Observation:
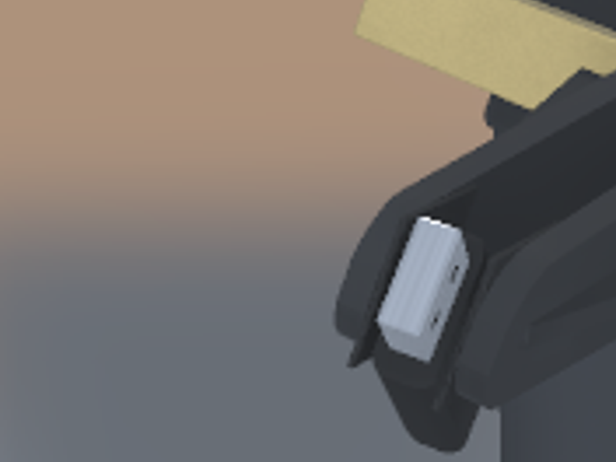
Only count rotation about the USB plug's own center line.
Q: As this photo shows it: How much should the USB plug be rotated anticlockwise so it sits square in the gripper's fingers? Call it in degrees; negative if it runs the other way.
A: -7

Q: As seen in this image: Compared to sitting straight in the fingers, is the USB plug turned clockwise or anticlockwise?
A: anticlockwise

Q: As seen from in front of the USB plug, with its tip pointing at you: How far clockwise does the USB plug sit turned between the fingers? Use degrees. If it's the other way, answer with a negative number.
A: -7
